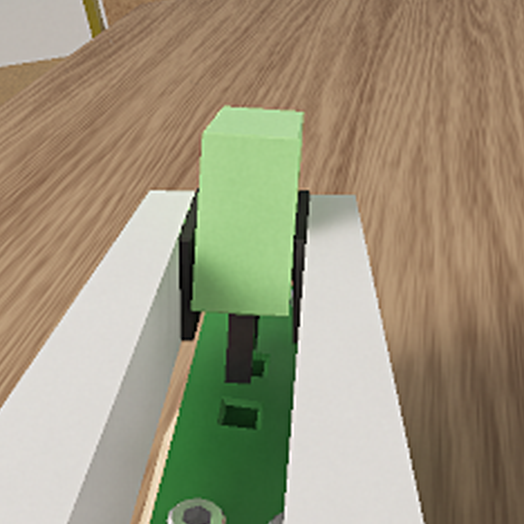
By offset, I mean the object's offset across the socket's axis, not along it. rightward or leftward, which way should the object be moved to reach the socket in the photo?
rightward
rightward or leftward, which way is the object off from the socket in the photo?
leftward
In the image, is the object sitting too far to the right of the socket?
No
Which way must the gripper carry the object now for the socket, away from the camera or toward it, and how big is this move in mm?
Toward the camera, 2.4 mm.
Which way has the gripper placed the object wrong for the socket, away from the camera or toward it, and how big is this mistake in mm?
Away from the camera, 2.4 mm.
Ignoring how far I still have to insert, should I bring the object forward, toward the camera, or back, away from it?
I should bring it forward.
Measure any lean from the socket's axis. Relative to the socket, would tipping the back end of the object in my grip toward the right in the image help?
Yes
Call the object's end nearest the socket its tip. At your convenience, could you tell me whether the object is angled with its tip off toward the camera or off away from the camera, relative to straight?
Toward
